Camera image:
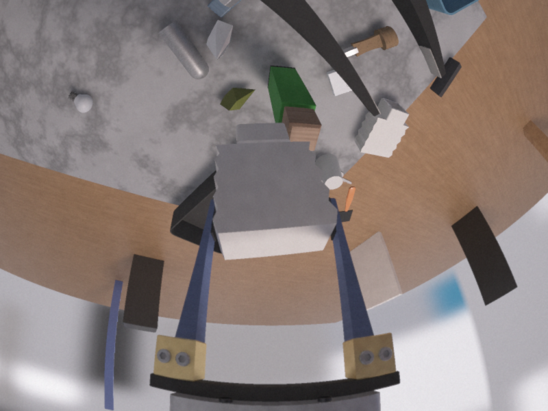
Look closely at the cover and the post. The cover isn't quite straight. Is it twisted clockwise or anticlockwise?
anticlockwise
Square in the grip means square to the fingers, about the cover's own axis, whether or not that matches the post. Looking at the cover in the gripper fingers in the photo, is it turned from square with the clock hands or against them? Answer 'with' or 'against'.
with
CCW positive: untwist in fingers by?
+4.0°
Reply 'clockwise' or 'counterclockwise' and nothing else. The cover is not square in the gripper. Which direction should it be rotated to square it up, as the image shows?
counterclockwise
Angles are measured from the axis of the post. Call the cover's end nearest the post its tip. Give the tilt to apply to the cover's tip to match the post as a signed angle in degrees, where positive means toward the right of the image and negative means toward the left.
+2.2°
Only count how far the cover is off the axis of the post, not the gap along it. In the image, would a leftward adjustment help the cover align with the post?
No
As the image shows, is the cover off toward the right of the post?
No
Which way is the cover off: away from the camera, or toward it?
toward
